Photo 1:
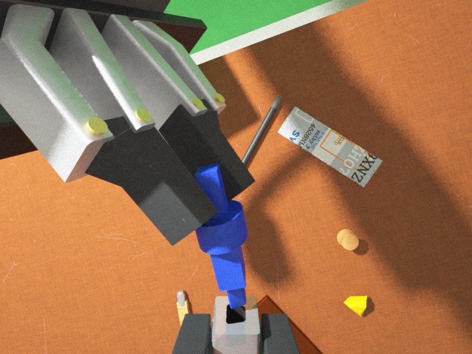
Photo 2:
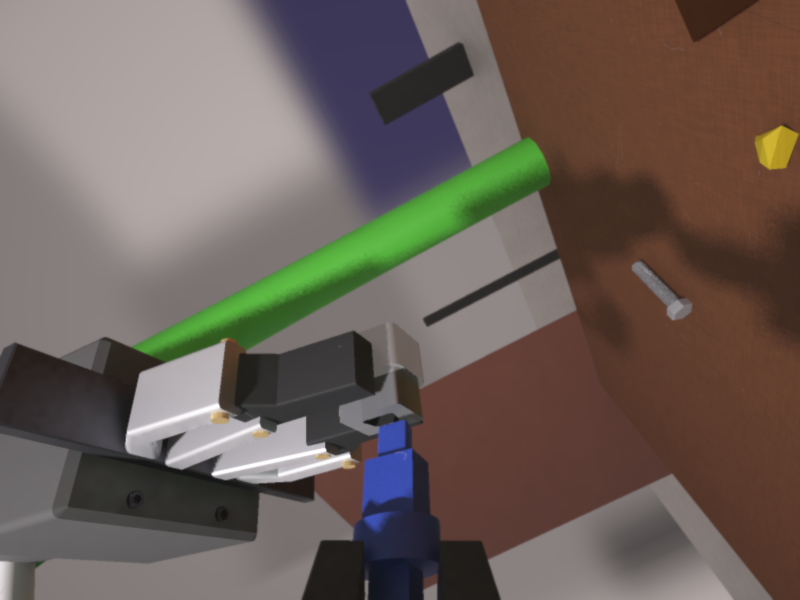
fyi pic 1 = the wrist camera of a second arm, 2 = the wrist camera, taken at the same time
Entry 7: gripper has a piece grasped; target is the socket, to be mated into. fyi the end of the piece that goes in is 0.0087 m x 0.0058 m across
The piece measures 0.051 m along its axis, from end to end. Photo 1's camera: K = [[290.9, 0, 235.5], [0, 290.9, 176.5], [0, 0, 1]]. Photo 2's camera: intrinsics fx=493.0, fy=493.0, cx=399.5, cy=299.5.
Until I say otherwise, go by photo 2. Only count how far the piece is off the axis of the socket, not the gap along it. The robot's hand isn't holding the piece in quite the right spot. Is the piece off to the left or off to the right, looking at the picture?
It's off to the right.
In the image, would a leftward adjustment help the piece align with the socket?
Yes
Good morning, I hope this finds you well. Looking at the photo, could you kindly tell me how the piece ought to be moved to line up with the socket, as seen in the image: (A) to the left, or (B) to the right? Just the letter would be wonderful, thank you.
A
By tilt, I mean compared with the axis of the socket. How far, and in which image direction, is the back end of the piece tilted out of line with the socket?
6° to the left
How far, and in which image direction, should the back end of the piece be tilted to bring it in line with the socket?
6° to the right
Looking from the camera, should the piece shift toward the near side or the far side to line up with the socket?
Far side
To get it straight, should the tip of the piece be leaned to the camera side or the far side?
Lean it 10° to the camera side.
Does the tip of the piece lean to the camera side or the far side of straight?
It leans to the far side, by 10°.
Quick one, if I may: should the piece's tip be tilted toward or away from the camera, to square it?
Toward
